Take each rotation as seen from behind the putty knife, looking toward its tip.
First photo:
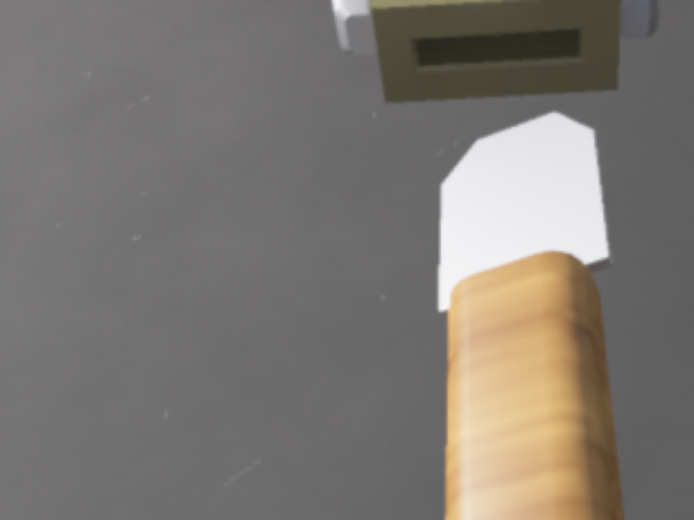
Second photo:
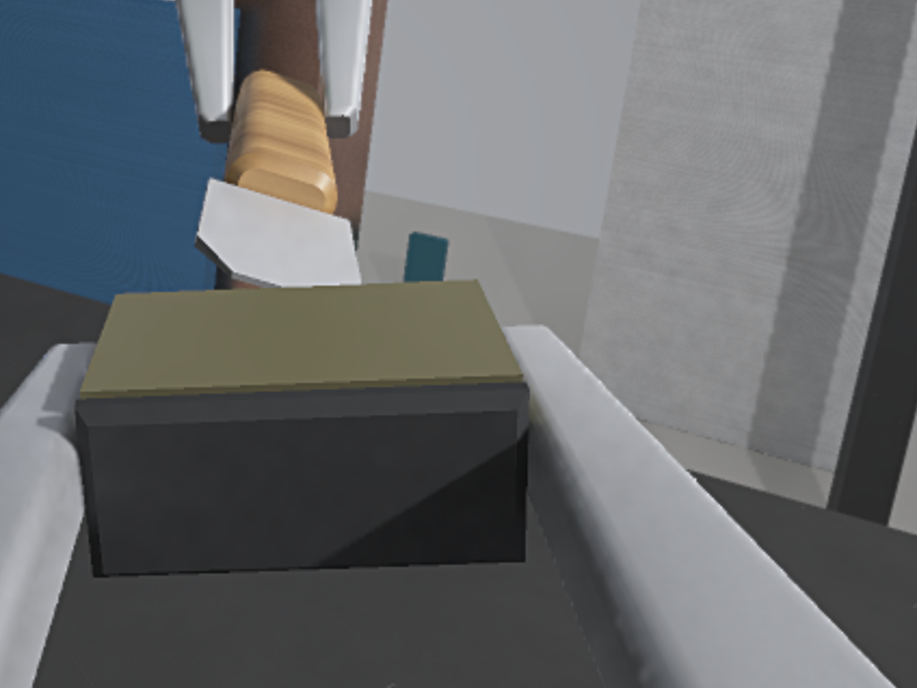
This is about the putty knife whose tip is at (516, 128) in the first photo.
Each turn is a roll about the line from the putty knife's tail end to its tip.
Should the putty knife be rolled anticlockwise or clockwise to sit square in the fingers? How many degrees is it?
20.2° clockwise
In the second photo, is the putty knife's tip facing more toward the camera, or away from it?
toward
